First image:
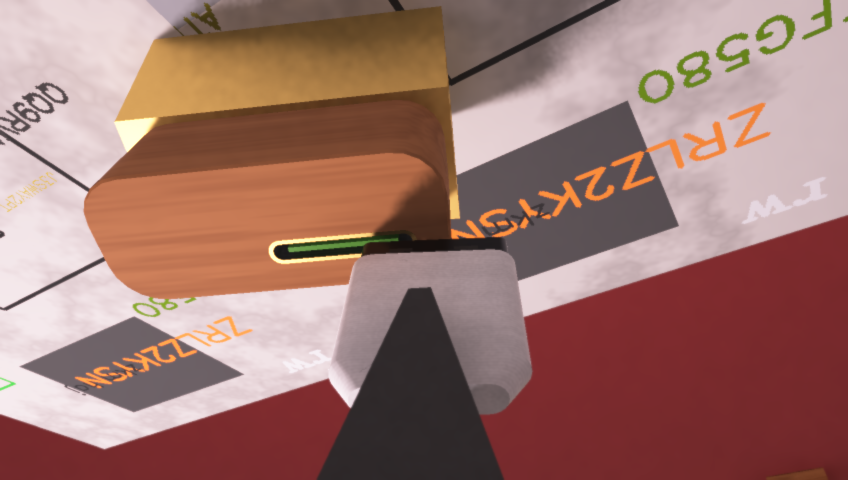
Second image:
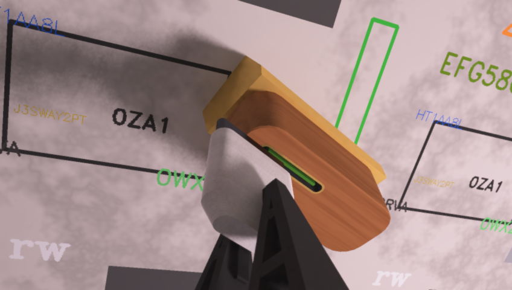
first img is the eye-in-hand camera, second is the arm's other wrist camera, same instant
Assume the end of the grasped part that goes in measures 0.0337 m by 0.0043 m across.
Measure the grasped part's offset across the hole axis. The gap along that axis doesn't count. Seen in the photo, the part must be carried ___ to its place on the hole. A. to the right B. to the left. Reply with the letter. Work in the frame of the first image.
B
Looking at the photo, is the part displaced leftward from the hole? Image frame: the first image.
No
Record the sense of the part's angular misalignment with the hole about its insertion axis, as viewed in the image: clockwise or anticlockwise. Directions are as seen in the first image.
clockwise
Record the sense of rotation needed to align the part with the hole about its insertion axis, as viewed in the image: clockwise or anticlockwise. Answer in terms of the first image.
anticlockwise
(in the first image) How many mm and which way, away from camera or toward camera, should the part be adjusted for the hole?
5.1 mm away from the camera.
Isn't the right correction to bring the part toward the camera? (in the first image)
No
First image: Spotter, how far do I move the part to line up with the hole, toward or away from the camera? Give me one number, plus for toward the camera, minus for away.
-5.1 mm
